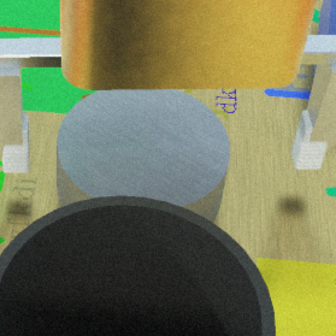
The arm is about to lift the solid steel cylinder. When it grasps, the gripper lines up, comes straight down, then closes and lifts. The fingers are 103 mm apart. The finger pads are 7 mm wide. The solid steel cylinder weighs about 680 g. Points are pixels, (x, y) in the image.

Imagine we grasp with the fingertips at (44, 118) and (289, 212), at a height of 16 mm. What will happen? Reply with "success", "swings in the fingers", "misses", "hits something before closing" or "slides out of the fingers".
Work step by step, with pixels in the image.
Way in: clear.
The fingers overlap it by 9 mm from their tips.
Width at the pads: 66 mm
Once gripped, the pads press on it head-on.
Weight: about 680 g
Center of mass: (141, 165), 2 mm horizontally from the middle of where it's gripped
The pads can hold that.
Answer: success
